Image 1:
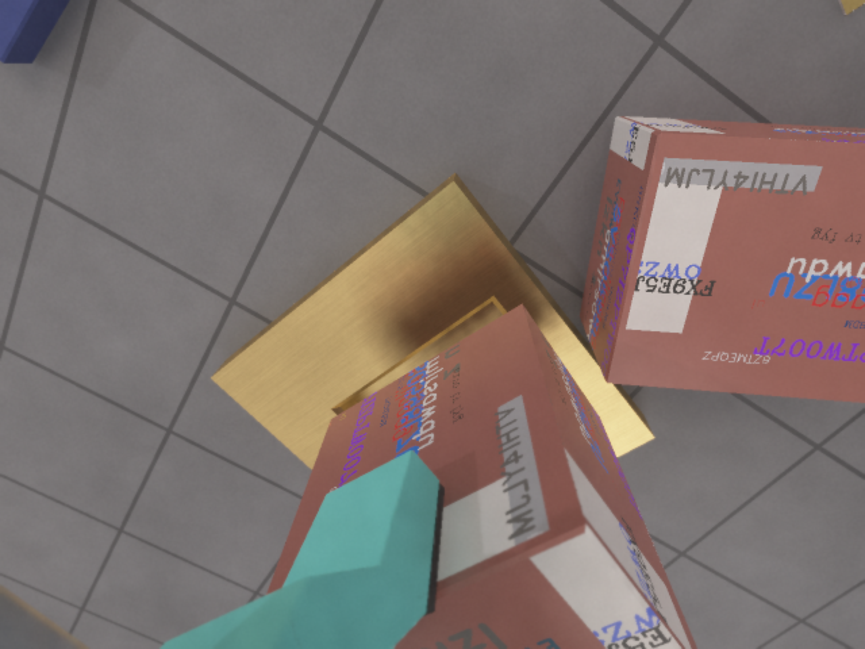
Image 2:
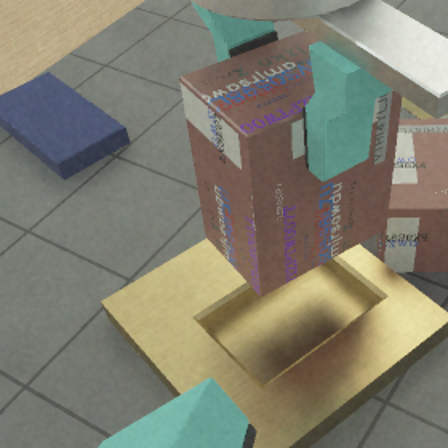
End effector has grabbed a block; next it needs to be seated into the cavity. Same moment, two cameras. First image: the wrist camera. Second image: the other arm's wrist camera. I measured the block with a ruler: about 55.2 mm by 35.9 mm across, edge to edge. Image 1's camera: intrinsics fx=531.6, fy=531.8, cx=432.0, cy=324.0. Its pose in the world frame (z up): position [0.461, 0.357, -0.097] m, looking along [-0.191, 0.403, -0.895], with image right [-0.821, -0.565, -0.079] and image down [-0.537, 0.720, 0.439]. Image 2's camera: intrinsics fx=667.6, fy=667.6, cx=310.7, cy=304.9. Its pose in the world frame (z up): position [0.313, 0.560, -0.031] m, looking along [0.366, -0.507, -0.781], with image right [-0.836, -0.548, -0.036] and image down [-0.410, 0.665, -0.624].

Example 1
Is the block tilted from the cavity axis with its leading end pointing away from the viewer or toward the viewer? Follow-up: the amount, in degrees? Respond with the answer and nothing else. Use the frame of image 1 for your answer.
1° away
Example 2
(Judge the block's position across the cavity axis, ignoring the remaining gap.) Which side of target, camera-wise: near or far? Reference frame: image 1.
Near.
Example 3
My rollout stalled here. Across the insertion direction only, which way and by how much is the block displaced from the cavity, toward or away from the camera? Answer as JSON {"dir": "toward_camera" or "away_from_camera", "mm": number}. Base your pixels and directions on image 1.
{"dir": "toward_camera", "mm": 14}
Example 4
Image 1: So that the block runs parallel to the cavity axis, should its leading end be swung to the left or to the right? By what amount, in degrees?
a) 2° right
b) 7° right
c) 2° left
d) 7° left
a
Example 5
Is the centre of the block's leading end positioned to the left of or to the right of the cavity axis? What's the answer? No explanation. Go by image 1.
Right
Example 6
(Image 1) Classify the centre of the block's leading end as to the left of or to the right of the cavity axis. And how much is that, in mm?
3 mm right
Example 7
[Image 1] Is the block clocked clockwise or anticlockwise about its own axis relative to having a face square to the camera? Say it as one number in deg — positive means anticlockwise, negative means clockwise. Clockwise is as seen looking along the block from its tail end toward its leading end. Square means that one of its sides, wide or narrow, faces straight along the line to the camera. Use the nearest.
33
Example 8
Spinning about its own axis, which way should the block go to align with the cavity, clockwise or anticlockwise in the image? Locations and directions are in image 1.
It should go anticlockwise.
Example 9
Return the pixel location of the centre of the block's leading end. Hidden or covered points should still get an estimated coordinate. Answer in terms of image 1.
(463, 416)
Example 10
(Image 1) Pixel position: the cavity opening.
(452, 406)
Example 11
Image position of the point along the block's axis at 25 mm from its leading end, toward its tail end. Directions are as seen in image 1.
(464, 487)
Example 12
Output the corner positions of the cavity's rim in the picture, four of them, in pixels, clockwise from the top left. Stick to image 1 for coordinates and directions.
(338, 410), (492, 304), (573, 401), (420, 489)
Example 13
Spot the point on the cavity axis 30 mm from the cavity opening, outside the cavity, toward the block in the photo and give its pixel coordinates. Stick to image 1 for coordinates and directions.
(447, 475)
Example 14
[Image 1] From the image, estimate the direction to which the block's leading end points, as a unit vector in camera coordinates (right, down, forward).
[0.04, -0.42, 0.91]
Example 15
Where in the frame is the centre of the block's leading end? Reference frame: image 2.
(296, 234)
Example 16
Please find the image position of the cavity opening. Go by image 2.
(291, 306)
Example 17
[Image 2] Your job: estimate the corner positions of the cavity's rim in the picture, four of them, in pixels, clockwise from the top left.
(198, 317), (315, 241), (382, 295), (262, 383)
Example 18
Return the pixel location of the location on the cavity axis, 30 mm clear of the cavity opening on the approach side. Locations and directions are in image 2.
(285, 252)
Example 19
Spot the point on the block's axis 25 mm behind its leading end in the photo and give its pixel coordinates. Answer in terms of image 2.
(295, 180)
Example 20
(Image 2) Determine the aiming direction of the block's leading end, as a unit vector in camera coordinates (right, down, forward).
[0.00, 0.64, 0.77]
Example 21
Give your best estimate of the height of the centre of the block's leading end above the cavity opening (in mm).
25
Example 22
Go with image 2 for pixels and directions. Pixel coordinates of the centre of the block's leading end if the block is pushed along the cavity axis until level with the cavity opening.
(299, 278)
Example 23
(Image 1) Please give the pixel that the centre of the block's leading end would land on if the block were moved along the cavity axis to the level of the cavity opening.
(465, 365)
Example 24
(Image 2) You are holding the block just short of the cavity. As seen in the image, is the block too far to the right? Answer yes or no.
Yes
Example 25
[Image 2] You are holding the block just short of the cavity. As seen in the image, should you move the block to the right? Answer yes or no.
No
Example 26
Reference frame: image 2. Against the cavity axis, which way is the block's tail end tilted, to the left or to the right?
Right
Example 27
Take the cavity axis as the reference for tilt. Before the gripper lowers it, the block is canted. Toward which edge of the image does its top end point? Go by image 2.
Right
